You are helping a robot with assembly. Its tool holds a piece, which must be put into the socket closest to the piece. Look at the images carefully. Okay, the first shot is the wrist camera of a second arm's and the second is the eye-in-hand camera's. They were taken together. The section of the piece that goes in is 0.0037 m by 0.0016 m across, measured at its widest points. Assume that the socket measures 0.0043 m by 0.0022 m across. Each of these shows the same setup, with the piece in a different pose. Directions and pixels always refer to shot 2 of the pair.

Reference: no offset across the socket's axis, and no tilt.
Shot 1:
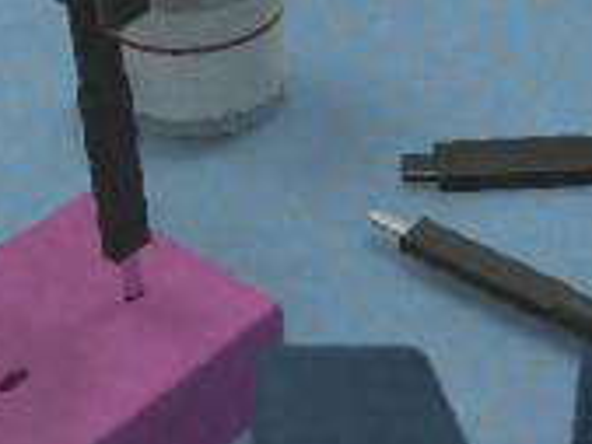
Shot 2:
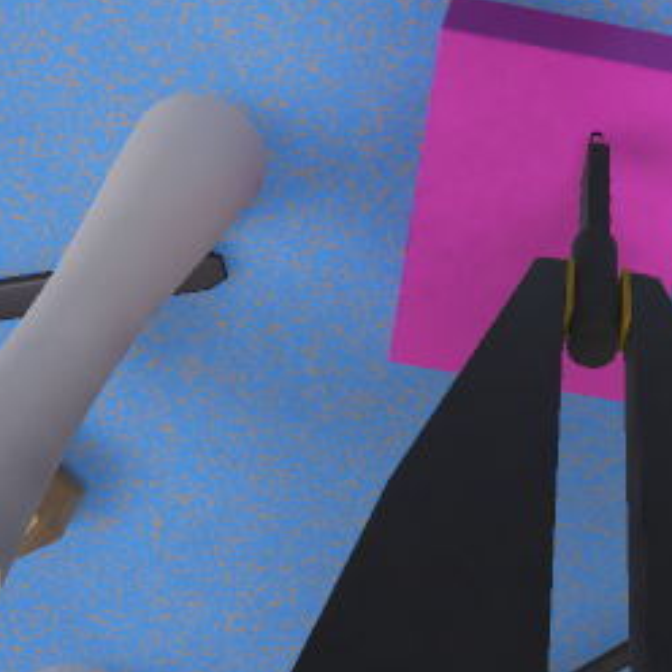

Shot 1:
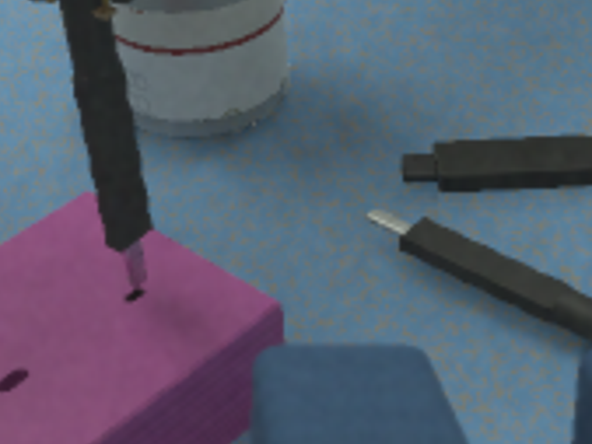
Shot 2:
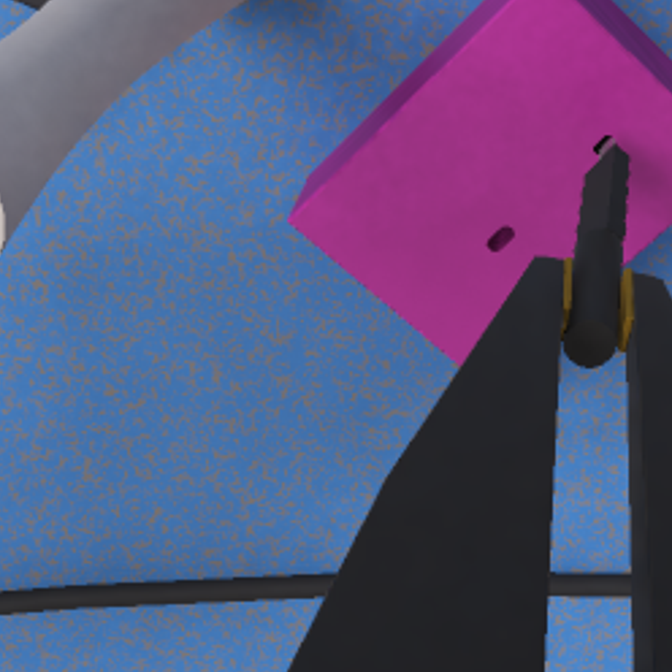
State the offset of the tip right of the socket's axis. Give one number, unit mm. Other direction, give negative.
1
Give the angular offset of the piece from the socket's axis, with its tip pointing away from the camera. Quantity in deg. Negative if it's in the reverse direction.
0
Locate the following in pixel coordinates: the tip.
(609, 144)
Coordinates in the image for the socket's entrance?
(603, 144)
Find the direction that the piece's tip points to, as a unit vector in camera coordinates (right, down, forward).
[0.04, -0.42, 0.91]
